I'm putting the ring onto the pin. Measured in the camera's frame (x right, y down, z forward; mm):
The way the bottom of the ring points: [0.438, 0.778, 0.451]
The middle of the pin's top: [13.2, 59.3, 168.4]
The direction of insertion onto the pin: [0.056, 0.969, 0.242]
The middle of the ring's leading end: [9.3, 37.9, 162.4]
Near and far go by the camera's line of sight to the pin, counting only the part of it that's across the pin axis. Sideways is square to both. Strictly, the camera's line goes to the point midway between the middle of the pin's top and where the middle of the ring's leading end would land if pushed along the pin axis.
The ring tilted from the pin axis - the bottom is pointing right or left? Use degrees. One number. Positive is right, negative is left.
22
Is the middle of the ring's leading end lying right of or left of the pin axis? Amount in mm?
left, 2.6 mm
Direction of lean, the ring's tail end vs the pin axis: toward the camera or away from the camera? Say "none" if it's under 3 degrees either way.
toward
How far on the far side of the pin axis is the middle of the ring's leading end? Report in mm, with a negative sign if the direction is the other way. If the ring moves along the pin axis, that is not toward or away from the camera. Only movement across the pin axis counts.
-0.7
